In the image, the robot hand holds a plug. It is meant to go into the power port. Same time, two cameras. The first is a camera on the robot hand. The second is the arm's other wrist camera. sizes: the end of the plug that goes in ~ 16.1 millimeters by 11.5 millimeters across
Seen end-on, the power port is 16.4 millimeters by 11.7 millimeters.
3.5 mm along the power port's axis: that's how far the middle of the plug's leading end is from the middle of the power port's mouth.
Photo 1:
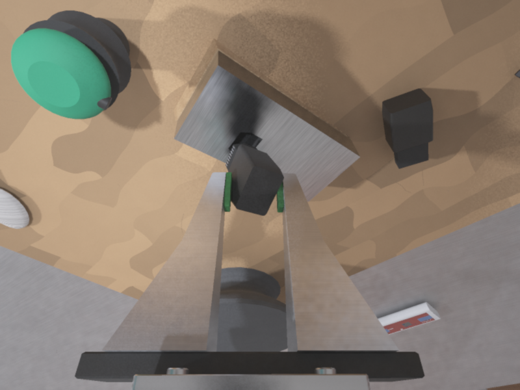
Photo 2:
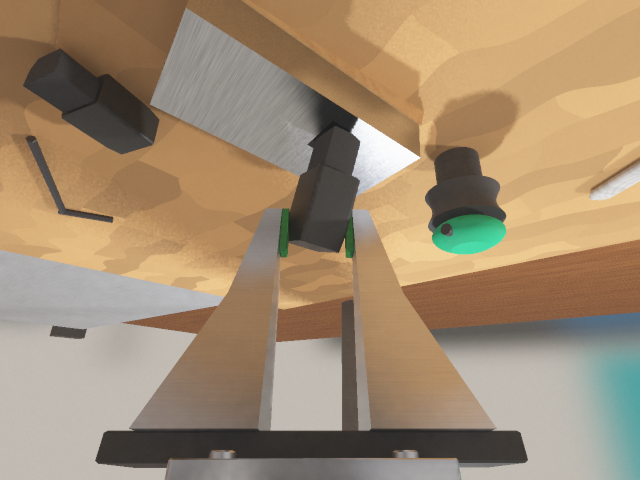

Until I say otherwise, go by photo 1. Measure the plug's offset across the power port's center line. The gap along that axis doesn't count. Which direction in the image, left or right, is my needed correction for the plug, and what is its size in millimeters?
Right, 3 mm

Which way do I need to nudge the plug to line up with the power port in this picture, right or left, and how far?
Right, 3 mm
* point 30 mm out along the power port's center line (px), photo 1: (247, 187)
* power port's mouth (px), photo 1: (244, 145)

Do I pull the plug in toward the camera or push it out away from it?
Pull it in toward the camera, 5 mm.
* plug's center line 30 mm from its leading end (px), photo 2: (317, 220)
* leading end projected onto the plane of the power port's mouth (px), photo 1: (239, 153)

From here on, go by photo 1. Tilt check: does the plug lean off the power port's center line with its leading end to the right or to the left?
left

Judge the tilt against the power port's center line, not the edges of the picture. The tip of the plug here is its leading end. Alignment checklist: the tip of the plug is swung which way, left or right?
left
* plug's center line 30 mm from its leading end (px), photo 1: (253, 182)
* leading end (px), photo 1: (239, 158)
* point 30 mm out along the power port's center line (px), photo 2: (325, 210)

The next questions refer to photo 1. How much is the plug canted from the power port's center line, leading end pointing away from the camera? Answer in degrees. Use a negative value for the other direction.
18

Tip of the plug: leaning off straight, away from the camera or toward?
Away
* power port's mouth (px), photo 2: (332, 140)
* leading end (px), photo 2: (339, 138)

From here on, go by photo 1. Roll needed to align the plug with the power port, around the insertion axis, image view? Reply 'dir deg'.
cw 8

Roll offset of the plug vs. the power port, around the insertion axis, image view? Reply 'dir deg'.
ccw 8
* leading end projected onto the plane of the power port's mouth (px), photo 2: (340, 131)

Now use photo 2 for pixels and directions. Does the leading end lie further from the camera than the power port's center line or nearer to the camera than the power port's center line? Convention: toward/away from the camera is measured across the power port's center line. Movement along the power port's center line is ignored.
nearer

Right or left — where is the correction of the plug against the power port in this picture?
Left

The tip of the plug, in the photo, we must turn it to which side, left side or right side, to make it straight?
left

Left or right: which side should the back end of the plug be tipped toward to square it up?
Right
